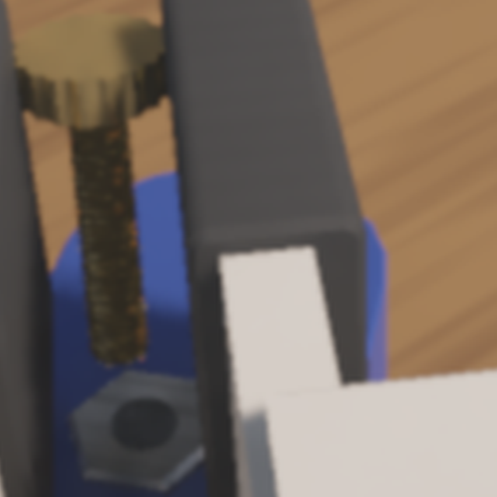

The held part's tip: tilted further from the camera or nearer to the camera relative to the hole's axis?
nearer
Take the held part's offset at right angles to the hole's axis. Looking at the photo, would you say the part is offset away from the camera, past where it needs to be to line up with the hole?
Yes
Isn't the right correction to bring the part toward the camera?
Yes
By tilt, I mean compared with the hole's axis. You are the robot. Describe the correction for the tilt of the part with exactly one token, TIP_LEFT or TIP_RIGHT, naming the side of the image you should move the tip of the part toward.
TIP_RIGHT
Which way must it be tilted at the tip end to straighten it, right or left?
right
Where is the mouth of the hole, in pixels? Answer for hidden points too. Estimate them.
(143, 423)
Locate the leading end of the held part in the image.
(119, 349)
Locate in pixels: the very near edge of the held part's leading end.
(122, 367)
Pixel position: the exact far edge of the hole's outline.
(140, 397)
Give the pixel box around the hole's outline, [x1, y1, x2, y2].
[109, 397, 177, 450]
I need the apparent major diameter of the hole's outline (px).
69 px
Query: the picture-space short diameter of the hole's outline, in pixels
53 px
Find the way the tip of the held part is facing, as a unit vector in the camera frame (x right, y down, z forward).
[0.06, 0.91, 0.41]
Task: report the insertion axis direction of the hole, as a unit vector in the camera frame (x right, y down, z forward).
[0.06, 0.83, 0.55]
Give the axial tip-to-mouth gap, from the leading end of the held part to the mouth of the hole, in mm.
5.2 mm
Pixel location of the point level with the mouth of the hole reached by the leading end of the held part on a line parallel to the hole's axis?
(127, 403)
